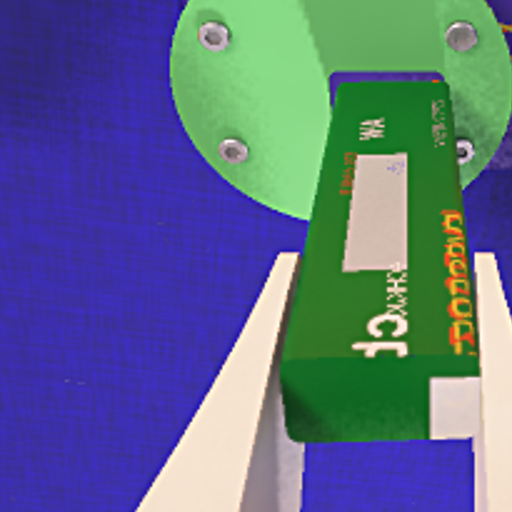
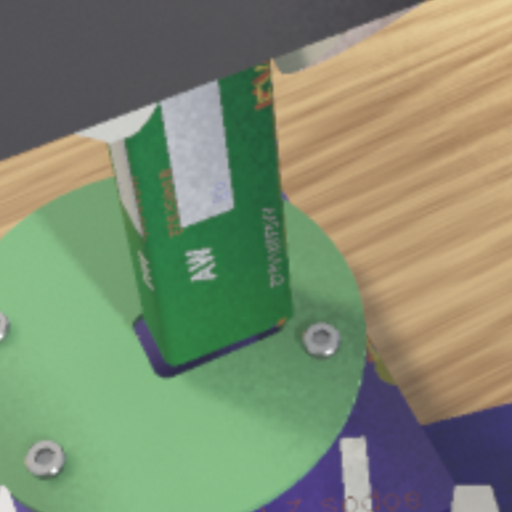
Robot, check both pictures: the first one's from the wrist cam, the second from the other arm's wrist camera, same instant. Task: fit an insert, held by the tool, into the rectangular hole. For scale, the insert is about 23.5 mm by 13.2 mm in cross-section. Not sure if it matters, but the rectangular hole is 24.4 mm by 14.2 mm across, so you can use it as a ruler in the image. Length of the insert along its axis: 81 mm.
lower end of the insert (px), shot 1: [394, 110]
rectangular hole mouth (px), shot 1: [387, 100]
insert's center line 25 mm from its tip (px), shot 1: [391, 168]
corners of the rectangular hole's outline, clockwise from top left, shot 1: [327, 70], [444, 70], [444, 128], [332, 128]
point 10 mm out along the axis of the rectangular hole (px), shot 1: [384, 125]
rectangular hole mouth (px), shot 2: [209, 323]
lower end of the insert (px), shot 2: [218, 315]
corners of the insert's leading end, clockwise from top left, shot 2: [140, 313], [265, 265], [297, 317], [168, 368]
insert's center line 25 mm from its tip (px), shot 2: [203, 217]
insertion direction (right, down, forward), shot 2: [0.02, 0.57, 0.82]
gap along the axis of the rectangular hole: 2.7 mm
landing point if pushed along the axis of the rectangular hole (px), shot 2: [219, 323]
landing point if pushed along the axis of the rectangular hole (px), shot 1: [394, 103]

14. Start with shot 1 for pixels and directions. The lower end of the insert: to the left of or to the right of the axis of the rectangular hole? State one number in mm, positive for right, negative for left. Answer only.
1.7

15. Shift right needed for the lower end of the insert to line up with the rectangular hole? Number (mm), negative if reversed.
-1.7

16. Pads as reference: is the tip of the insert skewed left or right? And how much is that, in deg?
2° left

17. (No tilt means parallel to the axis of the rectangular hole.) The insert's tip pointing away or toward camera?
away

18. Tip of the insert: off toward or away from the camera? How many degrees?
Away, 7°
